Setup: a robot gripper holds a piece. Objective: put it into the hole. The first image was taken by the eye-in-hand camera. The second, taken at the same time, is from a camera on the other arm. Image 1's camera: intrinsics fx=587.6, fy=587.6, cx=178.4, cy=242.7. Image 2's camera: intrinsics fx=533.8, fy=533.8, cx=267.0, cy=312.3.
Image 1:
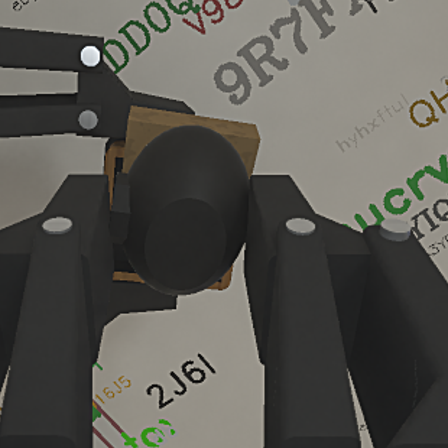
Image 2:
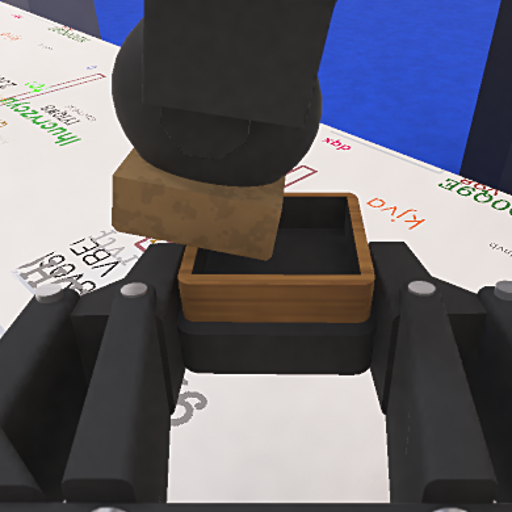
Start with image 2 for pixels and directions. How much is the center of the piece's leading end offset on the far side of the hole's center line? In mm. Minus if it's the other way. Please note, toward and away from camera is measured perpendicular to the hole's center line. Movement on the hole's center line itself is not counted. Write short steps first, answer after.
Image 2: leading end at [205, 212], hole at [277, 231]
Image 1: leading end at [184, 170], hole at [170, 221]
Let g be the gap along the axis, d the offset away from image 2's camera, and s the offset to the right in image 2
s ≈ -14.7 mm
In image 2 it looks 4.1 mm out along the axis: 0.86 g + 0.5 d + 0.04 s = 4.1
In image 1 it looks 2.5 mm across the axis (right is positive): 1.0 d + 0.06 s = 2.5
Solving: g = 3.5 mm, d = 3.4 mm
Answer: +3.4
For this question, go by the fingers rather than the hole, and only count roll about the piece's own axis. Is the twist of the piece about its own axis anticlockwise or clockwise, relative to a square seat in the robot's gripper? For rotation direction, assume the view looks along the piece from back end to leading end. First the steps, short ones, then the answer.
Across its leading end, its midline runs from [137, 198] to [271, 225]
Square in the fingers, that would run from [135, 203] to [271, 220]
So it's rolled about 9° clockwise
Answer: Clockwise
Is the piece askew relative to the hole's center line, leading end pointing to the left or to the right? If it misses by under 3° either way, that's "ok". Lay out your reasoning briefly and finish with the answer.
Leading end at [205, 212]
10 mm back along its center line: [210, 166]
If it were straight, that would be at [200, 166]
The difference has a component of 10.0 px to the right
At about 5.12 px/mm, that's 10.0 / 5.12 = 2.0 mm
Its back end leans asin(2.0 / 10) = 12° that way, so its leading end points to the left
Answer: Left
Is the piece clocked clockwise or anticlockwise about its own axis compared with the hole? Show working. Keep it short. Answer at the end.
Across its leading end, its midline runs from [137, 198] to [271, 225]
Matched to the hole, that would run from [136, 200] to [271, 223]
So it's rolled about 3° clockwise
Answer: Clockwise
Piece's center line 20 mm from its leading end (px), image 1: [184, 206]
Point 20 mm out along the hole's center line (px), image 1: [168, 248]
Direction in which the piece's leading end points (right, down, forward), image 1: [0.00, -0.51, 0.86]
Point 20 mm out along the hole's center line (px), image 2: [276, 136]
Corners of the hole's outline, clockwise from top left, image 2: [210, 196], [347, 196], [361, 274], [191, 274]
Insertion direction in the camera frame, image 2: [0.02, 0.78, 0.63]
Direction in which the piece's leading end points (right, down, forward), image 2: [-0.18, 0.78, 0.60]
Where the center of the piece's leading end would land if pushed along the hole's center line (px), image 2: [206, 226]
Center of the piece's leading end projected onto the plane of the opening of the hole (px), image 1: [184, 167]
